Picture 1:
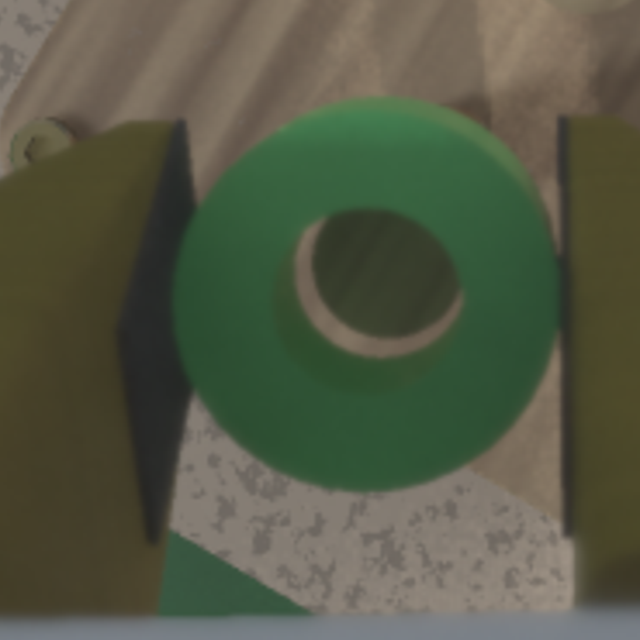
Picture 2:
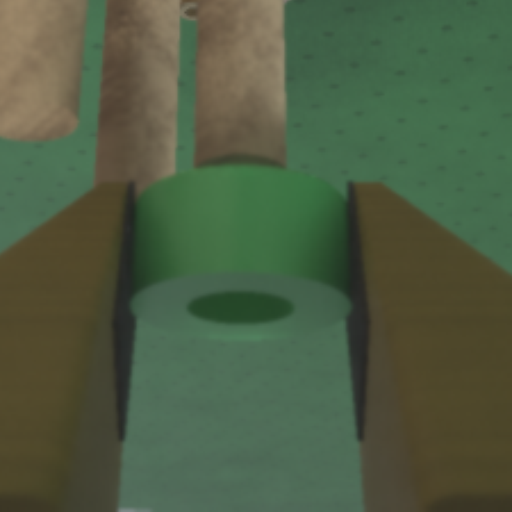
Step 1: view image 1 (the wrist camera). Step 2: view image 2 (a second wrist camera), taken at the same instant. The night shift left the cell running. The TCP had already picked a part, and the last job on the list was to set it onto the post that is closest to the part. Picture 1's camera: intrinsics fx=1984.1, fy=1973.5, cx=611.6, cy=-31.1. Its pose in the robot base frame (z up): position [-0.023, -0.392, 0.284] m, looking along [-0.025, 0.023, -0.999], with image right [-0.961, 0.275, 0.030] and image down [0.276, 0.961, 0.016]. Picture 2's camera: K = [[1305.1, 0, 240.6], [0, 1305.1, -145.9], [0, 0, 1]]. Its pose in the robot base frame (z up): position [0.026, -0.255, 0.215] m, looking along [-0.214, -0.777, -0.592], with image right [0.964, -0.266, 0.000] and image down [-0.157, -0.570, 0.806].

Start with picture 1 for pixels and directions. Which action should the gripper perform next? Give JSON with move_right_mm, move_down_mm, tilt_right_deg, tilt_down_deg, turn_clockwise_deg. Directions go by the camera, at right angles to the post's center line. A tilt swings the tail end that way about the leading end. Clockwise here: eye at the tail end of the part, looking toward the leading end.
{"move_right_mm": 0.1, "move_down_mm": 0.1, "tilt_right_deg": 0, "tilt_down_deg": 0, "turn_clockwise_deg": 0}
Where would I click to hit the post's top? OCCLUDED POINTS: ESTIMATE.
(388, 262)
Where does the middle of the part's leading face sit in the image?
(382, 271)
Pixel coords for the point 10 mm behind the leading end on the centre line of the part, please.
(367, 301)
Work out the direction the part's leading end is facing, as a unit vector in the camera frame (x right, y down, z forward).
[-0.03, -0.01, 1.00]
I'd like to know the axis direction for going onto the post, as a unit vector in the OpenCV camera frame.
[-0.03, -0.02, 1.00]
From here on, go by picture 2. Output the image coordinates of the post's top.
(240, 172)
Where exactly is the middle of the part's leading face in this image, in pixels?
(241, 205)
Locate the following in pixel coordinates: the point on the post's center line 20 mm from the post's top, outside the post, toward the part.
(240, 379)
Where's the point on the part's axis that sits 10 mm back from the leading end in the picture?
(240, 306)
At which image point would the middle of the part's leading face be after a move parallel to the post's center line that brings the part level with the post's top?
(241, 173)
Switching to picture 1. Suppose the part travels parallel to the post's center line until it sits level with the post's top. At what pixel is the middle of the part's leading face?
(387, 261)
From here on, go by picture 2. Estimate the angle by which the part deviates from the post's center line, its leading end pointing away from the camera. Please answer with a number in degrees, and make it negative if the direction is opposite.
0
